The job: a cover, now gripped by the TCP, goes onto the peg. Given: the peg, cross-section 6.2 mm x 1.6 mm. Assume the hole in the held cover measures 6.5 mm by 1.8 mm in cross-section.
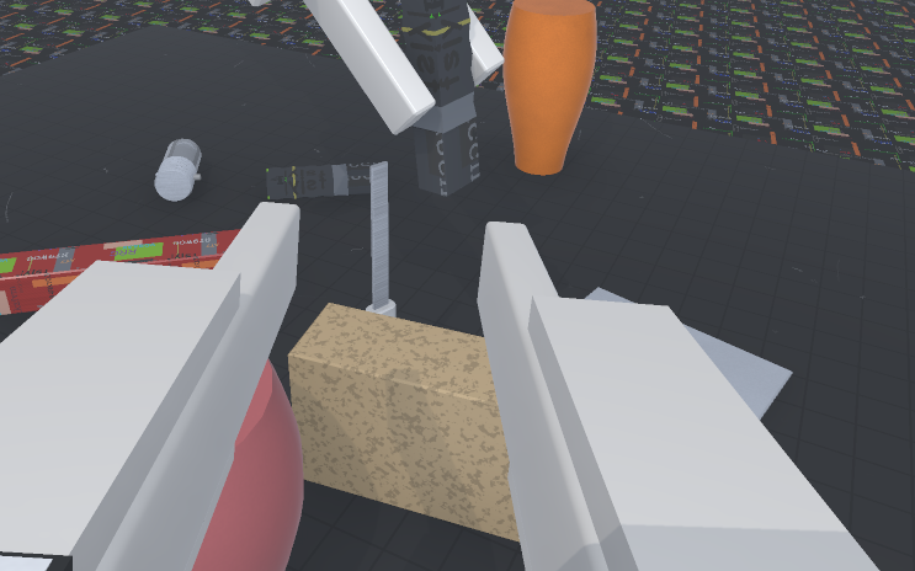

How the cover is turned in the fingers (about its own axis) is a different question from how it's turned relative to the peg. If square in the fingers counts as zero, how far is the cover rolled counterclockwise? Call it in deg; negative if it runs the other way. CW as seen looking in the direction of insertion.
10

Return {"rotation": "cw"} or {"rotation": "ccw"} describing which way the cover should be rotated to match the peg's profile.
{"rotation": "cw"}

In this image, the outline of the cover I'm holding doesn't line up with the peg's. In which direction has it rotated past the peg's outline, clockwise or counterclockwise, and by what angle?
Counterclockwise, 9°.

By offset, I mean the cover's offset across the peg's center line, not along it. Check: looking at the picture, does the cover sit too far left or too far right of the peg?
Too far right

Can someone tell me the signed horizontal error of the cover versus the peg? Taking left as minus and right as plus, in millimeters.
+21.0 mm

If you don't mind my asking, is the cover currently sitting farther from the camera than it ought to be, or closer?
closer

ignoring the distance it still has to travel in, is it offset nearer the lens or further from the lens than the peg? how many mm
nearer the lens, 13.7 mm

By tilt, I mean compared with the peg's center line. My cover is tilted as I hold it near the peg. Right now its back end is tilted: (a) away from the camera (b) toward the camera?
a

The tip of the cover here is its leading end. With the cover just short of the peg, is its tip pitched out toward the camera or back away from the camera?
Out toward the camera

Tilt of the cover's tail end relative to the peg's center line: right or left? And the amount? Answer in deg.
Left, 6°
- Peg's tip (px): (379,164)
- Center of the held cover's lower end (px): (449,182)
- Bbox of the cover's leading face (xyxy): [417, 169, 480, 197]
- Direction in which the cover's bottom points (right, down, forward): [0.08, 0.89, 0.45]

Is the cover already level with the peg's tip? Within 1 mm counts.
Yes
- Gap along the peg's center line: 1.0 mm
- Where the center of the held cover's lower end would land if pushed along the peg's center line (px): (449,185)
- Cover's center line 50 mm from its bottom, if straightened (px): (455,11)
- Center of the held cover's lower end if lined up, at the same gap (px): (379,161)
